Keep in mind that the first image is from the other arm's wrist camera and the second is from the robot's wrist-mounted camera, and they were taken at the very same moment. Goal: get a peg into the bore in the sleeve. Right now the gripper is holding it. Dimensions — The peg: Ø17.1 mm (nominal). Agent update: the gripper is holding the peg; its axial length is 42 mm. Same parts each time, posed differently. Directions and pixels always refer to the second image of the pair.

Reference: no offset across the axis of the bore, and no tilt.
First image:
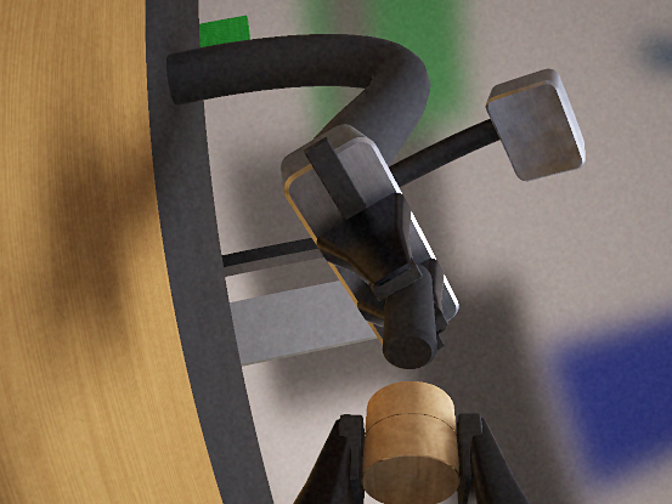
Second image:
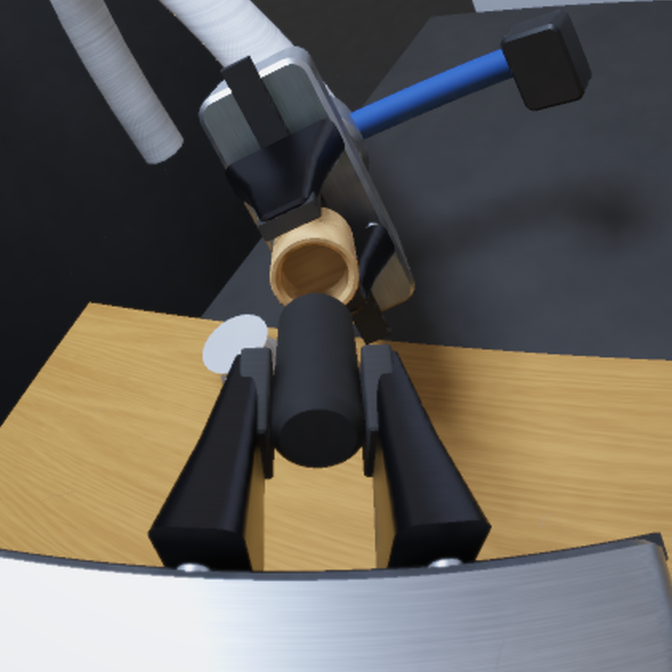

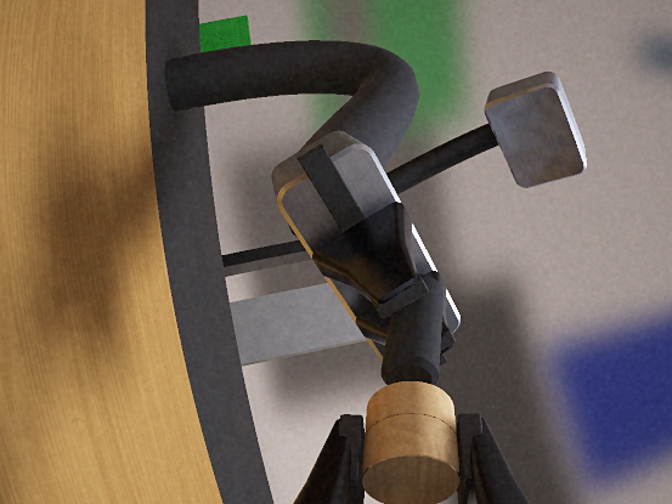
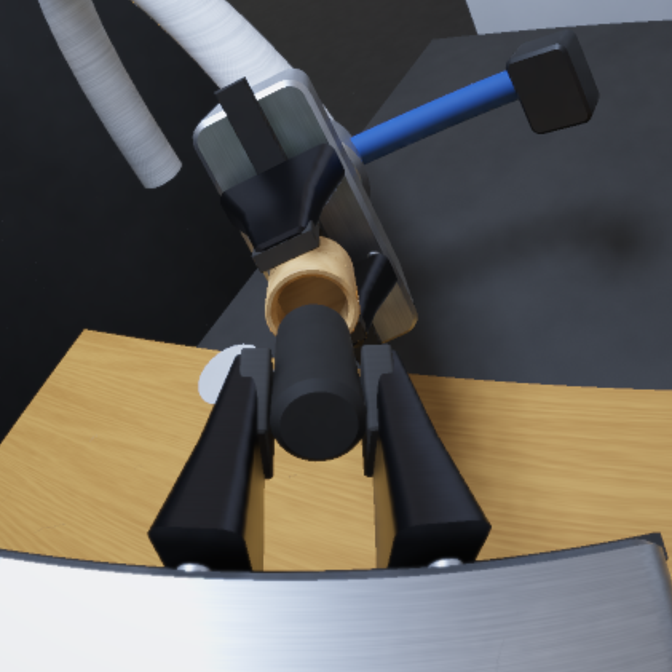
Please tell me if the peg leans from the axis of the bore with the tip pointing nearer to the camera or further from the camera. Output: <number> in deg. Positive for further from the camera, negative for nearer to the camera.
+7
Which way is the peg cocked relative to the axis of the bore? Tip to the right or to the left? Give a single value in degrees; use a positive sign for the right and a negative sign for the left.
-1
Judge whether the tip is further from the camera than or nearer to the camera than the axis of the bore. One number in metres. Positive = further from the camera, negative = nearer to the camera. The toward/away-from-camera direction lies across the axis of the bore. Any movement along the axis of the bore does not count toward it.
+0.0003
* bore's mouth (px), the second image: [312, 312]

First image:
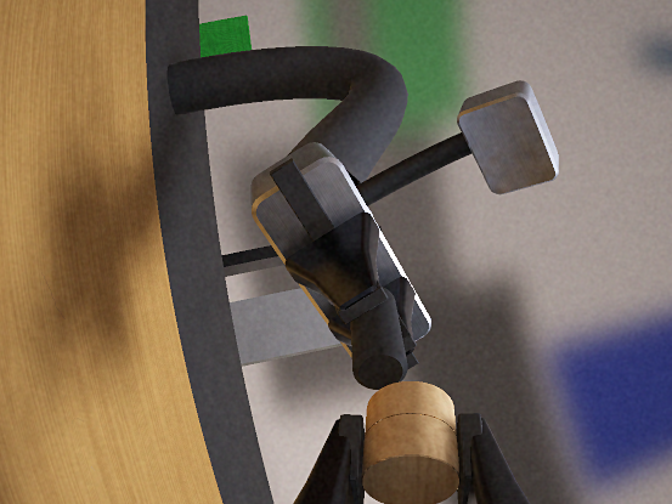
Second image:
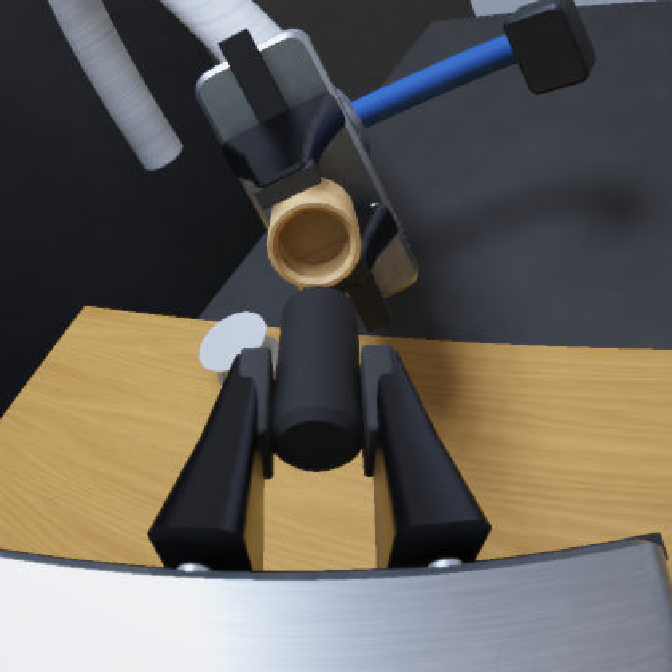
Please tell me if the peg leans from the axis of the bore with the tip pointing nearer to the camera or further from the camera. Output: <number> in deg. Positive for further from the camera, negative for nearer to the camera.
-8
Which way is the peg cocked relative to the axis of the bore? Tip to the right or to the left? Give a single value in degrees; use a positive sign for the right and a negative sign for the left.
+2
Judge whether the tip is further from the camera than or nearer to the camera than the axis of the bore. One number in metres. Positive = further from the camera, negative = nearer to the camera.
+0.0095
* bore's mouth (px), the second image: [314, 246]

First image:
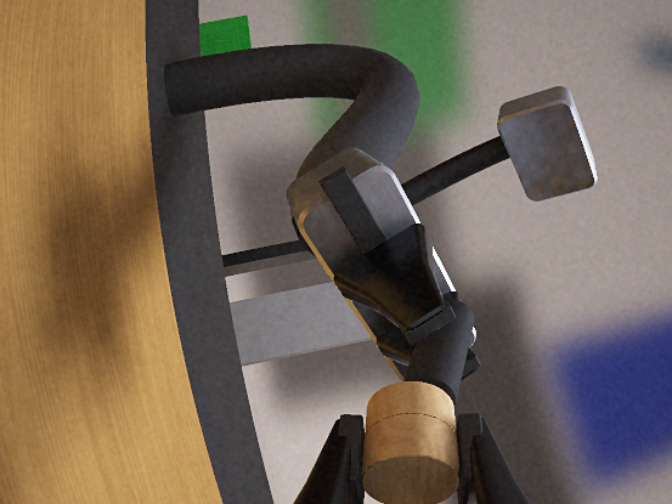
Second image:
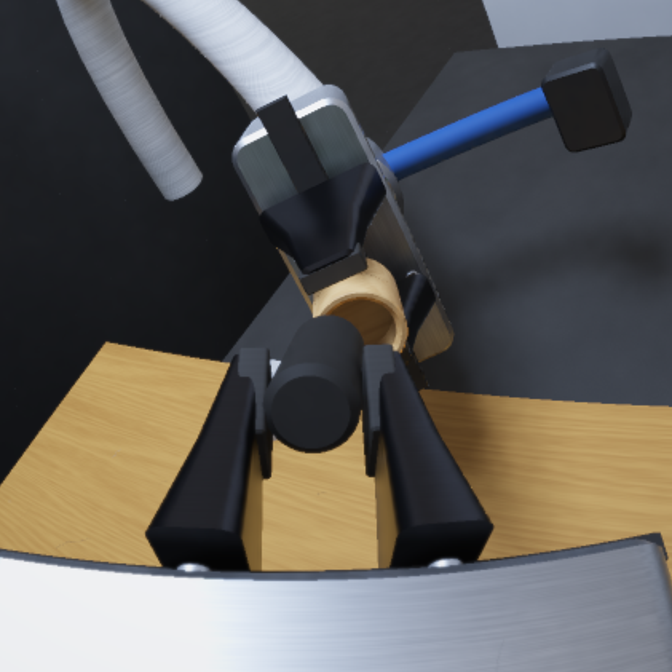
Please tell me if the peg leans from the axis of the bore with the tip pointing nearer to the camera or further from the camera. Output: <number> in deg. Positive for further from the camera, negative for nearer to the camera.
+14
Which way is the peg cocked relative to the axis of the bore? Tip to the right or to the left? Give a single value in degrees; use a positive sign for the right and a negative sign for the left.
+4
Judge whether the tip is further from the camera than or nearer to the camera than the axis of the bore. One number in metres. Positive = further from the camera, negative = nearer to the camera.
-0.0021
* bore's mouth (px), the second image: [360, 335]
